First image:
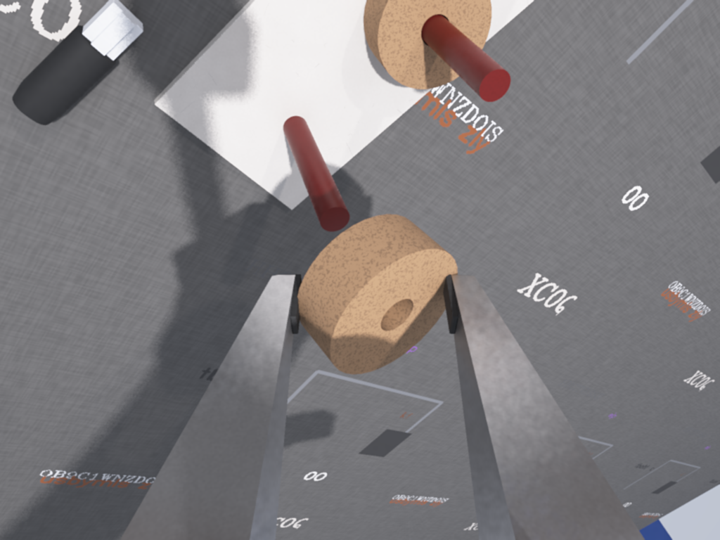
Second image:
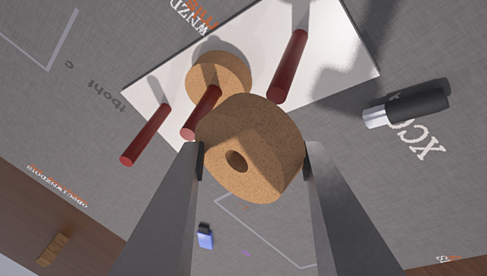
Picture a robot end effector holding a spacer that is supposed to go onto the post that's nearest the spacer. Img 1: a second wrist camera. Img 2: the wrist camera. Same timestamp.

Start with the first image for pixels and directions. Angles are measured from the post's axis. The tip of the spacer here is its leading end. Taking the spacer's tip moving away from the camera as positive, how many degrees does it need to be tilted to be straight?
6.0°

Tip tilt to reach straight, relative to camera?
6.0° away from the camera.

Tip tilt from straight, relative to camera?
6.0° toward the camera.

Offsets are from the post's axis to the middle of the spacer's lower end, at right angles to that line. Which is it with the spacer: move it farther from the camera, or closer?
Move it farther from the camera, 1.1 mm.

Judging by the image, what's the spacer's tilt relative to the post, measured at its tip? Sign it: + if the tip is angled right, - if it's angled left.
-17.0°
